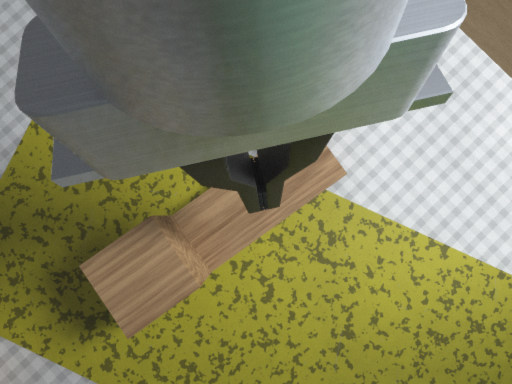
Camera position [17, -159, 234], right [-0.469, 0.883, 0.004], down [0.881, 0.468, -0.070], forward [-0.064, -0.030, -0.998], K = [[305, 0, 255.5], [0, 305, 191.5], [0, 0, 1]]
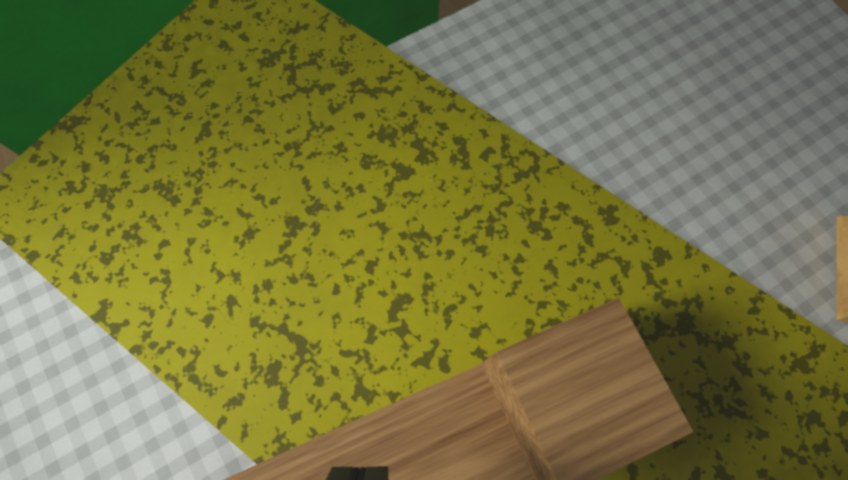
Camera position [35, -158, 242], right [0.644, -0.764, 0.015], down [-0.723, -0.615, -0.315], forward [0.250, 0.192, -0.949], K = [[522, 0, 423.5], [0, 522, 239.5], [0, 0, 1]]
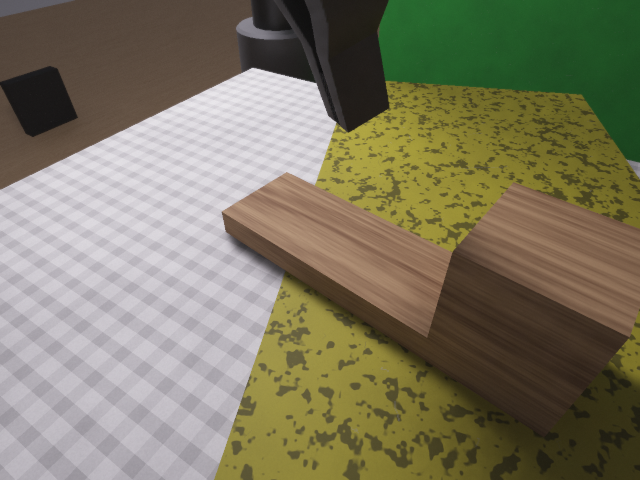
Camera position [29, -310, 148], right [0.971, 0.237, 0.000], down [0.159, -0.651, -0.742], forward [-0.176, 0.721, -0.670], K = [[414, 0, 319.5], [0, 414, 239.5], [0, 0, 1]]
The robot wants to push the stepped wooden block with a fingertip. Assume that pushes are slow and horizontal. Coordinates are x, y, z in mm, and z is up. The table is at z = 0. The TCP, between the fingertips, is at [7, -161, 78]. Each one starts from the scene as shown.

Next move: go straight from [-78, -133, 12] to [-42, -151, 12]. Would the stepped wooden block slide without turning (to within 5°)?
Yes

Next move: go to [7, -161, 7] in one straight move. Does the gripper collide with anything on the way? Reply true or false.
true

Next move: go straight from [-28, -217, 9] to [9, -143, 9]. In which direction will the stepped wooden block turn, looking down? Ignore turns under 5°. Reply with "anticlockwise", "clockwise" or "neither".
clockwise
